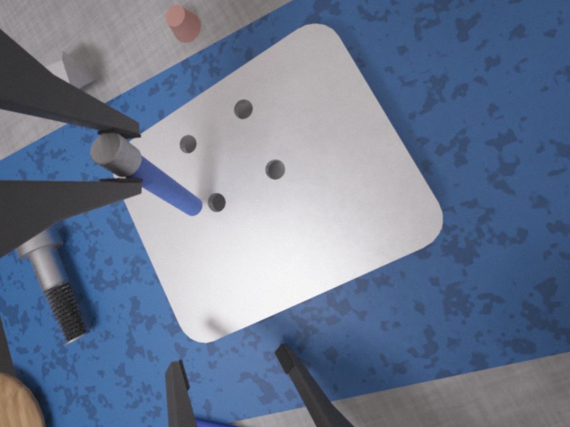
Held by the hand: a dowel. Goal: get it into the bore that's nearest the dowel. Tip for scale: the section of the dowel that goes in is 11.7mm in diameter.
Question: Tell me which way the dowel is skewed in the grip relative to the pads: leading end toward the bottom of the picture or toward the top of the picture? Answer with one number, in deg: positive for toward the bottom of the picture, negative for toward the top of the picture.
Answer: 21

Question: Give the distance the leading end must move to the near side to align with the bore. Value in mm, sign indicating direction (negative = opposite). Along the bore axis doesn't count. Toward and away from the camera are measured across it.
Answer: 8.7

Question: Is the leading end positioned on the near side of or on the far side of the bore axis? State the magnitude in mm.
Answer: 8.7 mm to the far side

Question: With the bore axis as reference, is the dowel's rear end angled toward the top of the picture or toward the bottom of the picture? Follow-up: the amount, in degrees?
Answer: 19 degrees up

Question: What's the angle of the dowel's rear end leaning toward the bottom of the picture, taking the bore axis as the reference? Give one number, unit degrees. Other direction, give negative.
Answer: -19

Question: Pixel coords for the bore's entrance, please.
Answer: (216, 202)

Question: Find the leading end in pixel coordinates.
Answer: (193, 206)

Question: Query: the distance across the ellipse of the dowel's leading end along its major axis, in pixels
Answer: 20

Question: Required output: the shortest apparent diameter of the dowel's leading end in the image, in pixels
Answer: 17

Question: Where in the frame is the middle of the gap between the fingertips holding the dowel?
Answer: (133, 158)

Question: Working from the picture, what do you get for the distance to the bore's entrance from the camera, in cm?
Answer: 20.9 cm

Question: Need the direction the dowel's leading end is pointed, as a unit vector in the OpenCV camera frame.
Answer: [0.27, 0.34, 0.90]

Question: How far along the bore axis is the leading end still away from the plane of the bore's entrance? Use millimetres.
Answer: 14.5 mm

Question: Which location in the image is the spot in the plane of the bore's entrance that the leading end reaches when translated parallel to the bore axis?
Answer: (204, 205)
